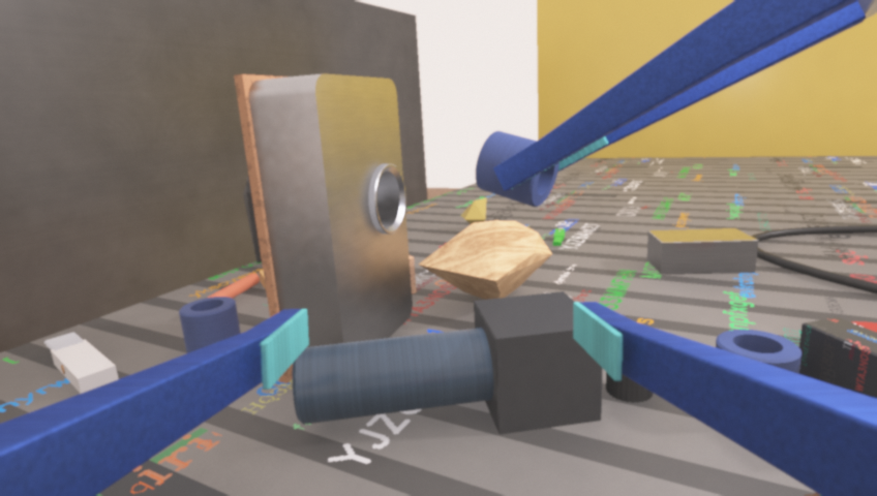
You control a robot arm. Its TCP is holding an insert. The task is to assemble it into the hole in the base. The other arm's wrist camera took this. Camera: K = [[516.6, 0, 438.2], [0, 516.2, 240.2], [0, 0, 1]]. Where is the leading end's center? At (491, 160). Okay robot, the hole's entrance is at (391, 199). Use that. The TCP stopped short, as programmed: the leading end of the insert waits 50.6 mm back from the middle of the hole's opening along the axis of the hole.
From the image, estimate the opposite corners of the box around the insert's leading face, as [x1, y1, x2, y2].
[475, 130, 506, 190]
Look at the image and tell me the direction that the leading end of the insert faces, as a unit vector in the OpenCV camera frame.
[-0.81, -0.33, 0.48]
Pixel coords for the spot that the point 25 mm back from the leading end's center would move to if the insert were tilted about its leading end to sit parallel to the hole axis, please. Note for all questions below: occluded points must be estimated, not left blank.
(548, 159)
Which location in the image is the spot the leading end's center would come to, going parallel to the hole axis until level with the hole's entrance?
(387, 163)
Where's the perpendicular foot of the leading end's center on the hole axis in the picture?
(493, 199)
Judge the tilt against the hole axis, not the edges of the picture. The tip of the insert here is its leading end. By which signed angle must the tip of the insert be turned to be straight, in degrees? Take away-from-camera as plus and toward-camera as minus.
-12°
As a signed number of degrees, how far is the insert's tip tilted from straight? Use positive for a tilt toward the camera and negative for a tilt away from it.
-12°
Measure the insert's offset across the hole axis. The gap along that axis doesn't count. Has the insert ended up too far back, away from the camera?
No
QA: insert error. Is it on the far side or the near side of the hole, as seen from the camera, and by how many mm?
Near side, 3.9 mm
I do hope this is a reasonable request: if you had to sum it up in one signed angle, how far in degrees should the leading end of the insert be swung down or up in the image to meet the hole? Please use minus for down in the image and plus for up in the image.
-16°
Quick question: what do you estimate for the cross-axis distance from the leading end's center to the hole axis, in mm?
17.6 mm
